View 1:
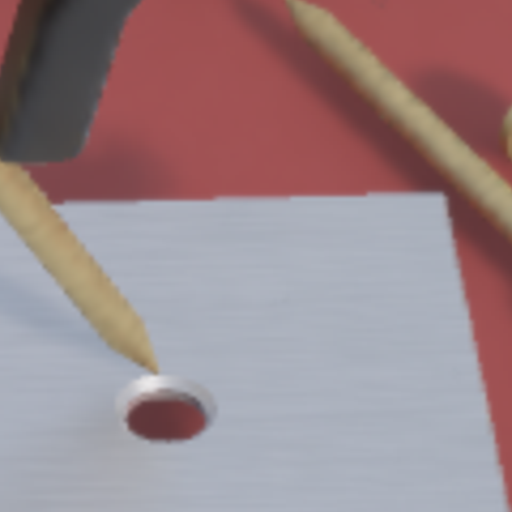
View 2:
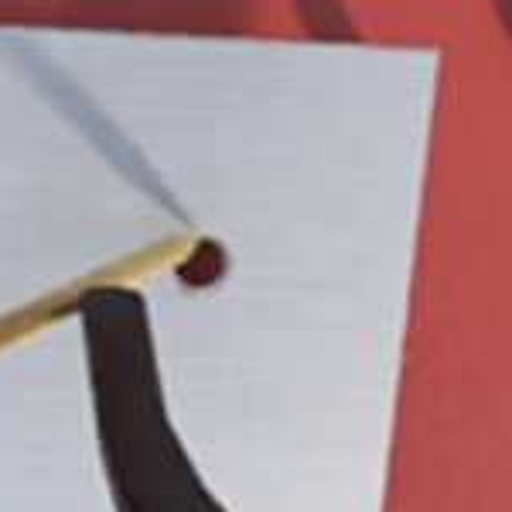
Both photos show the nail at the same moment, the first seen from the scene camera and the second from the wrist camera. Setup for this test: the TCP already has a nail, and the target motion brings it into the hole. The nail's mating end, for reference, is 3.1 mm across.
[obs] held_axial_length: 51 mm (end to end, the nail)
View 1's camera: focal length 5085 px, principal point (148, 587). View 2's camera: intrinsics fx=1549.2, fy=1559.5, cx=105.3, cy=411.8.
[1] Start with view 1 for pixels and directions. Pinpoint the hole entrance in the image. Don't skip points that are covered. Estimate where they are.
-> (165, 408)
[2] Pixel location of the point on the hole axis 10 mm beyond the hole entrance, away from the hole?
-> (171, 297)
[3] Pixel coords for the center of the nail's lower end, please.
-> (157, 372)
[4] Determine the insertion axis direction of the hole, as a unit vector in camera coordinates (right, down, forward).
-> [-0.03, 0.73, 0.68]
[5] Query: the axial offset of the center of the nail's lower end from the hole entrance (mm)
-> 0.5
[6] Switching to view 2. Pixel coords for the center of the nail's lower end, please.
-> (198, 236)
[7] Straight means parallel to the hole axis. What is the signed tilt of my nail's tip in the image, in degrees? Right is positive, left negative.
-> 31°
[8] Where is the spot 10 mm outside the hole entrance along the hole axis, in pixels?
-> (204, 292)
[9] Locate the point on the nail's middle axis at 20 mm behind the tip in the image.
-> (98, 285)
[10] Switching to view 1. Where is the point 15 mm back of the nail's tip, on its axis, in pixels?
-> (50, 239)
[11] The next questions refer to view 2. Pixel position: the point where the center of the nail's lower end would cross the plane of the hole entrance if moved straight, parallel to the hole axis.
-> (198, 235)
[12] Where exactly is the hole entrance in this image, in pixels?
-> (199, 264)
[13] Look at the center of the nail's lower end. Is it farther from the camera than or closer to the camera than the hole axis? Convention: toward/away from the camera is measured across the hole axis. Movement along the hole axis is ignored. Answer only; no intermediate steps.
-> closer
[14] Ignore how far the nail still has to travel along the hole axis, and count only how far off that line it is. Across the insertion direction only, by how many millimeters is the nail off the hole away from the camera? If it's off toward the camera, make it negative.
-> -3.2 mm
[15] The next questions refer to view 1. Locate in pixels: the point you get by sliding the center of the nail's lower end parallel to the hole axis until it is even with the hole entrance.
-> (157, 378)
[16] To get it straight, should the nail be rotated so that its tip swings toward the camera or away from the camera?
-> Toward the camera
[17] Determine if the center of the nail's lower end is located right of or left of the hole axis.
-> left
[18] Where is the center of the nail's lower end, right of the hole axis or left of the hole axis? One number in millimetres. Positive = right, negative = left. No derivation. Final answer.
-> -0.7
